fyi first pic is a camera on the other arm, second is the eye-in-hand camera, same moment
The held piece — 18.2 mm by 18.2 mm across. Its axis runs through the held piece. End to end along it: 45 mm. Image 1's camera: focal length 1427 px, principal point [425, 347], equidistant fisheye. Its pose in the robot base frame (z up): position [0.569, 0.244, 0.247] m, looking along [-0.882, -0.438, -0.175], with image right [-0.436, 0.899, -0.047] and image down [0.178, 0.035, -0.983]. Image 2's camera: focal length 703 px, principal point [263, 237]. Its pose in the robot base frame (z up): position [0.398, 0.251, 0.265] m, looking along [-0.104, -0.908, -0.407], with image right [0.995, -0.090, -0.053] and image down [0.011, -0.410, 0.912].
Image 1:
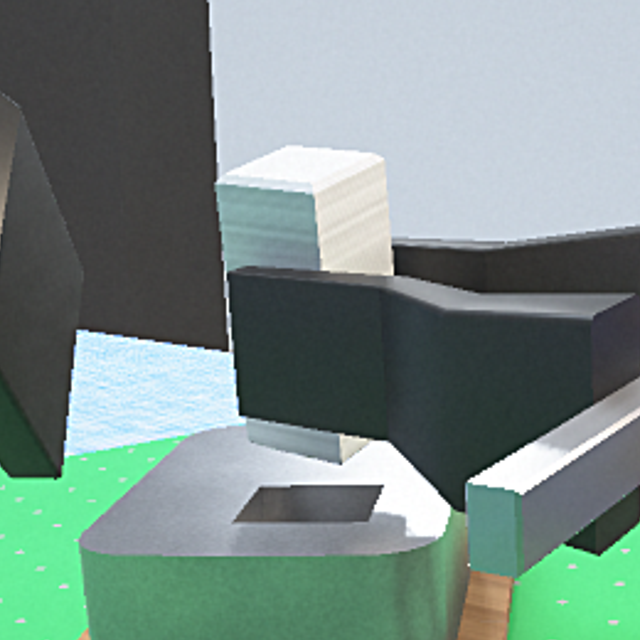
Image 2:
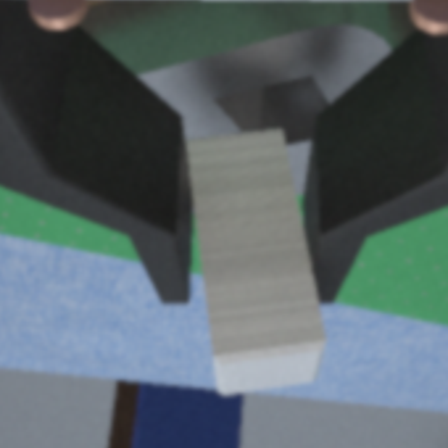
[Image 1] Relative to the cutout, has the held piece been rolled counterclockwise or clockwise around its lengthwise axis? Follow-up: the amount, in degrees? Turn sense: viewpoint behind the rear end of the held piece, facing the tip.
Clockwise, 27°

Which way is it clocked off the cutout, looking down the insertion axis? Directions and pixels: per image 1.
Clockwise

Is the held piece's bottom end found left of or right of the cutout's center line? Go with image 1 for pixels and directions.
Right

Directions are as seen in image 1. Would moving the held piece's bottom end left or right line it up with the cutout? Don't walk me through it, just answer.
Left

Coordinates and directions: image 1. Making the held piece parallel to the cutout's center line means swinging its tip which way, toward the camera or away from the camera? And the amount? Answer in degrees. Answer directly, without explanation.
Toward, 13°

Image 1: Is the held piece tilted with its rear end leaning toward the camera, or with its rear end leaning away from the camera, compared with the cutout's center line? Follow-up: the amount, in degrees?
Toward, 13°

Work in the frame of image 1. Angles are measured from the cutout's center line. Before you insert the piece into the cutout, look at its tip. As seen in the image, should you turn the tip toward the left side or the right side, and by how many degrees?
The left side, 3 degrees

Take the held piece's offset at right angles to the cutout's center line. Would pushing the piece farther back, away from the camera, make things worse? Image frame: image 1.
Yes

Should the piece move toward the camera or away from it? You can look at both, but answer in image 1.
toward

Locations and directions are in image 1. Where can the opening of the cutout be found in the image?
[311, 503]

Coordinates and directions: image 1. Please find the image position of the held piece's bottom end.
[328, 434]

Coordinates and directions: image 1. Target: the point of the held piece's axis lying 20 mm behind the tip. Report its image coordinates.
[315, 318]

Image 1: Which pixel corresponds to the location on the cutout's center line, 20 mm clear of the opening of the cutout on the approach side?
[302, 377]

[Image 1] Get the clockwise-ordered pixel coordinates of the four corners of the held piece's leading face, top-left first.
[259, 445], [316, 406], [396, 423], [340, 465]

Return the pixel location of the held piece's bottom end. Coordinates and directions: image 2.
[234, 158]

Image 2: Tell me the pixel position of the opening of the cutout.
[282, 116]

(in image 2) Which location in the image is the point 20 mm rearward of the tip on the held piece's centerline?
[248, 245]

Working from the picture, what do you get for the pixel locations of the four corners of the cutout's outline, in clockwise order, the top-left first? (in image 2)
[212, 99], [311, 75], [348, 133], [258, 151]

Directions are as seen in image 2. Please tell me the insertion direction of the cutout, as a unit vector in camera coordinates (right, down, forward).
[0.05, -0.91, 0.41]

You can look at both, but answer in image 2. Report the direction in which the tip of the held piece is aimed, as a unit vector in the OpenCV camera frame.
[-0.15, -0.86, 0.49]

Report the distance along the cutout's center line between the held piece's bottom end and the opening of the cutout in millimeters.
8.7 mm

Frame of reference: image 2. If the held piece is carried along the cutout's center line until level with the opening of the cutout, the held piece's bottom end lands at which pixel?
[237, 121]

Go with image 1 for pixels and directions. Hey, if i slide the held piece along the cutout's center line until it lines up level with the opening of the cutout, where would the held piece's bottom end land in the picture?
[331, 486]

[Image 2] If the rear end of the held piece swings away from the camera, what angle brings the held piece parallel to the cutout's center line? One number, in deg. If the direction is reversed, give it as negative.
6
